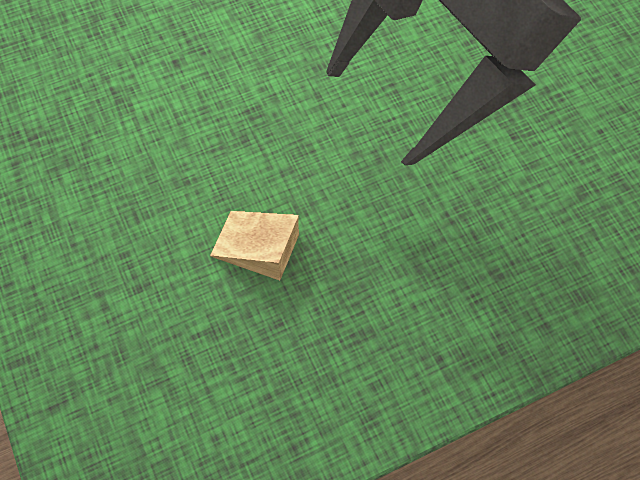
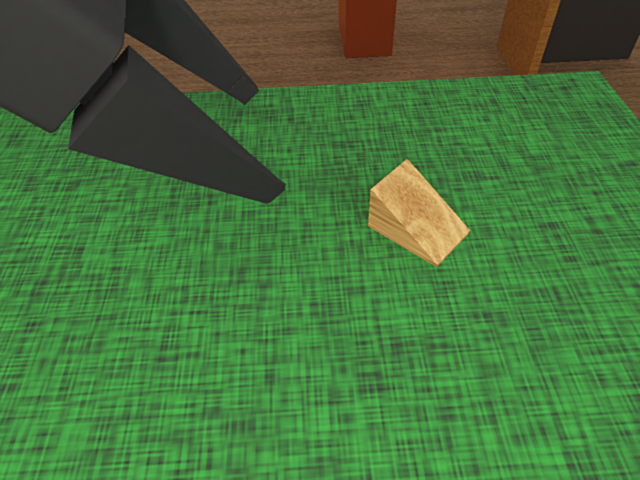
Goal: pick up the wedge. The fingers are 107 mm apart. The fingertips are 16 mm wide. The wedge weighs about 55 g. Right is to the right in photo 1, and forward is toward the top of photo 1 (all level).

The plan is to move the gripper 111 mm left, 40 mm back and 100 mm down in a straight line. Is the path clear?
No.
